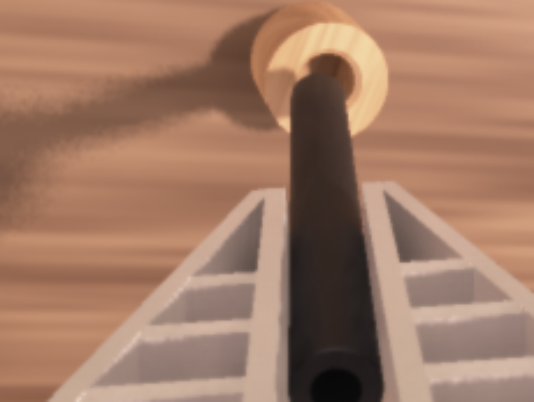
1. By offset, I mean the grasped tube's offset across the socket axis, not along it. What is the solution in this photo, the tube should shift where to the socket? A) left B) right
B

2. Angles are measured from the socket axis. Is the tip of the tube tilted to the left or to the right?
The tip is tilted to the right.
